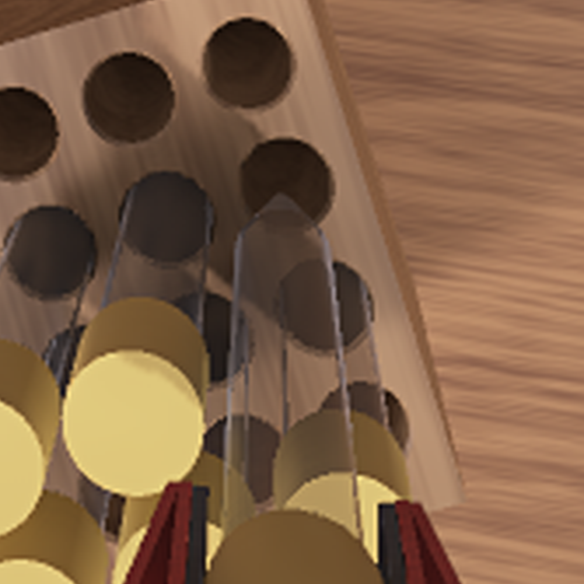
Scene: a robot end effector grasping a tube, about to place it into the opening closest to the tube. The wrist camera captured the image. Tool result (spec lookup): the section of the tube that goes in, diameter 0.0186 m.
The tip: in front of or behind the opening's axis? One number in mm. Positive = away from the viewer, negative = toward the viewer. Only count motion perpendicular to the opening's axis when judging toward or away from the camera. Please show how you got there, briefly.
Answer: Tip at [281, 205], opening at [285, 185]
Gap along the axis ≈ 0.2 mm
Pushed straight in, it lands at [281, 204]
Its miss has a component of 19.3 px away from the viewer
Scale that way ≈ 4.8 px/mm
Offset = 19.3 / 4.8 = 4.0 mm
So: 4.0

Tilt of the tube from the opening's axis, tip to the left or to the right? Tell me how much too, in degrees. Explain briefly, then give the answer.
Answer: Tip at [281, 205]
50 mm back along its center line: [287, 399]
If it were straight, that would be at [287, 399]
The difference has a component of 0.0 px to the left
At about 6.46 px/mm, that's 0.0 / 6.46 = 0.0 mm
Its tail end leans asin(0.0 / 50) = 0° that way
So: 0°
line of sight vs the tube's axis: 31°
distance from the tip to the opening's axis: 4.2 mm
